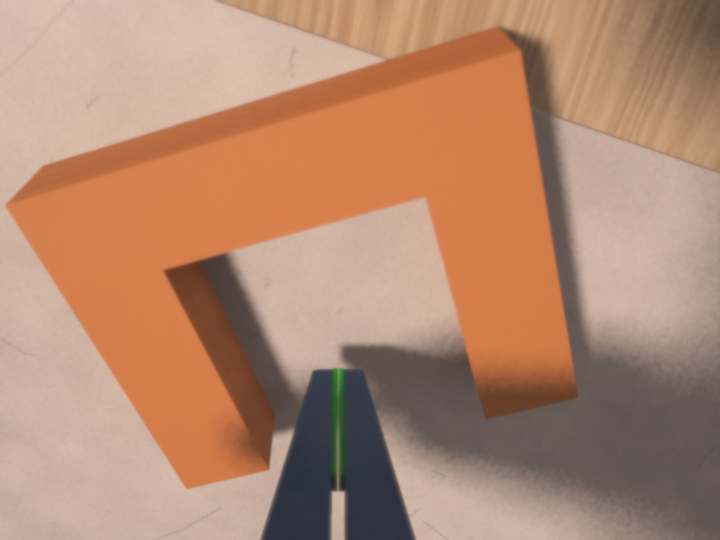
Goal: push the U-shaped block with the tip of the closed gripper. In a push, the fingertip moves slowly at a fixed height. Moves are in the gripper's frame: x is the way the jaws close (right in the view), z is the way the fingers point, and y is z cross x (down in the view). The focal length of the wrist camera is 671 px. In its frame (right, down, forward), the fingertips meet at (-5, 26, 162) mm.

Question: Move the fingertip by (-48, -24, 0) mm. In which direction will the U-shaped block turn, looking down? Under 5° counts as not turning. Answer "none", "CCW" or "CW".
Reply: CW

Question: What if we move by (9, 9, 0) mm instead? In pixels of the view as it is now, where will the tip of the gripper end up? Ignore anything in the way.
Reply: (373, 402)

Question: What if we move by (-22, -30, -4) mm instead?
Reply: (234, 280)

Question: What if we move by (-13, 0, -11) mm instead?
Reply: (282, 408)
